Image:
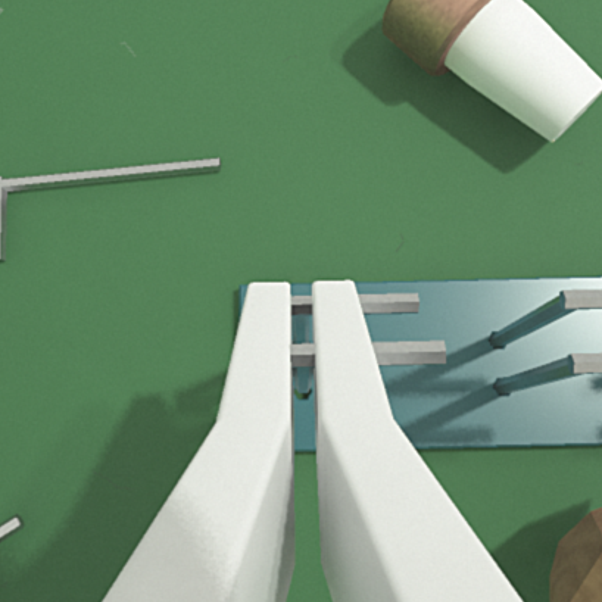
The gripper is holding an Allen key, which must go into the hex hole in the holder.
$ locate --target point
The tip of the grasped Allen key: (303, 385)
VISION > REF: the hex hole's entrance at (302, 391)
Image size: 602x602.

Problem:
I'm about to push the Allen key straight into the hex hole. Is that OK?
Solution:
Yes. It's lined up and straight, so slide it straight in.
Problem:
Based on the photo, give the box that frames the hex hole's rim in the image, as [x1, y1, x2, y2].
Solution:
[293, 382, 311, 399]
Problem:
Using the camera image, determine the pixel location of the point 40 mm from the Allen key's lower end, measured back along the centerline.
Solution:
(302, 362)
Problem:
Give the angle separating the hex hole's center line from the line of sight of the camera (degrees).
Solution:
4°
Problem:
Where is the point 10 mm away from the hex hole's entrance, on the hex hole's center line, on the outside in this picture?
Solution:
(302, 387)
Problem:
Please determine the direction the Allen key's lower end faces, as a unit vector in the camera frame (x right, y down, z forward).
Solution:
[0.02, 0.32, 0.95]
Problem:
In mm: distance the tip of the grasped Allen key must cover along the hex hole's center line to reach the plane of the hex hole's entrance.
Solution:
Can't tell exactly when looking along the axis: roughly 0 to 15 mm. A side view would settle it.
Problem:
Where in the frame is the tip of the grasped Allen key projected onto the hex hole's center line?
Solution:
(302, 386)
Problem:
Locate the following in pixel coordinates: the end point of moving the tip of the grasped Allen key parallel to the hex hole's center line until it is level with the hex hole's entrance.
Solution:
(303, 390)
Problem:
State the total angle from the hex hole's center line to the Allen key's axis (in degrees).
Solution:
0°
